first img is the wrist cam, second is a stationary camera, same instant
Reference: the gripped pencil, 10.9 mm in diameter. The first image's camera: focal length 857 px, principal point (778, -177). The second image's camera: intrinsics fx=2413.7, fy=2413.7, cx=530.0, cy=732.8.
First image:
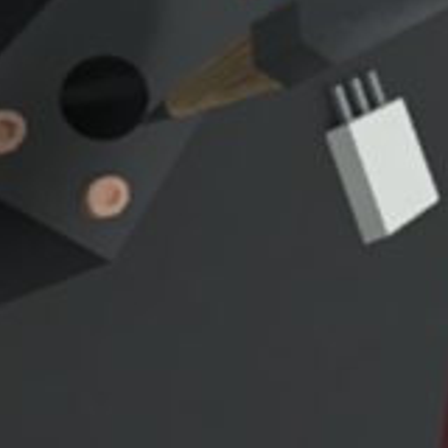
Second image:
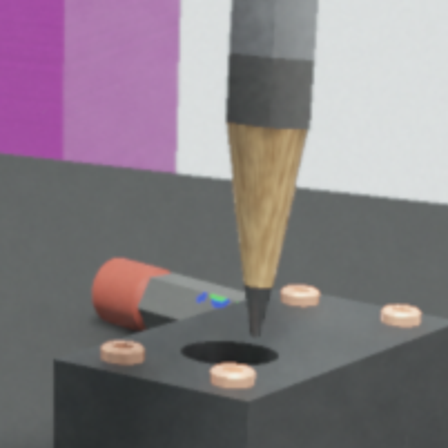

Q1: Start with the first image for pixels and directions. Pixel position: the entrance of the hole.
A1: (106, 97)
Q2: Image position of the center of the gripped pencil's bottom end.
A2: (143, 122)
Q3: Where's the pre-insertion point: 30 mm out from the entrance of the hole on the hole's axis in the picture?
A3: (280, 19)
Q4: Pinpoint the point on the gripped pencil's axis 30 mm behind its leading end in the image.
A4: (322, 28)
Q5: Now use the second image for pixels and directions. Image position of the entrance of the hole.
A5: (229, 353)
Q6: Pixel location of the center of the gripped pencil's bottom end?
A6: (255, 336)
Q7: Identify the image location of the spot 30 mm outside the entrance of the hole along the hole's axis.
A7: (238, 90)
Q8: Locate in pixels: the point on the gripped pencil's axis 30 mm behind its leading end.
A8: (270, 66)
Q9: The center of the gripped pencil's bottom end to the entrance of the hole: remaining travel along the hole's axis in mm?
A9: 3.1 mm
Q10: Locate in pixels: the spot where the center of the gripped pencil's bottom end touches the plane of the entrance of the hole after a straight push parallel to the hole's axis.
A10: (254, 363)
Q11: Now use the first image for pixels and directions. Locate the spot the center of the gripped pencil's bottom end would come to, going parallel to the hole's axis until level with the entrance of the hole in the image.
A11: (126, 129)
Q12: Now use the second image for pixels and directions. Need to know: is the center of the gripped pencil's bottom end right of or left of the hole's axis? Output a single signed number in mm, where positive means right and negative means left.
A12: 2.9
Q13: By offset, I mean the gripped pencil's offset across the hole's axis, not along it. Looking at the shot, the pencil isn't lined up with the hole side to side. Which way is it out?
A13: Right
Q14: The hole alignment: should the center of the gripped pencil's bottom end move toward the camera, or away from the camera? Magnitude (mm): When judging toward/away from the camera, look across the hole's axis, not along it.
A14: away, 4.1 mm
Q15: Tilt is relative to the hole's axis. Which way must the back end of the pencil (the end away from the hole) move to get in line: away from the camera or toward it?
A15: Toward it
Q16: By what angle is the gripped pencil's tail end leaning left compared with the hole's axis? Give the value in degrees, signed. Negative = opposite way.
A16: -1
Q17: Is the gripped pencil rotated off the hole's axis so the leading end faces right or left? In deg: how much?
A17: left, 1°
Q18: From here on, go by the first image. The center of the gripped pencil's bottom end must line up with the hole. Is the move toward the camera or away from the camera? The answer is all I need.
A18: toward
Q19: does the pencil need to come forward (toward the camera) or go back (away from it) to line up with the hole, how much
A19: forward, 0.7 mm
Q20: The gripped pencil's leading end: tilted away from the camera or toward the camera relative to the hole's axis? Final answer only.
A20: toward
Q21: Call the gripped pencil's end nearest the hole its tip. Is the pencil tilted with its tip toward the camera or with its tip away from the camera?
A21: It's tilted 3° with its tip toward the camera.
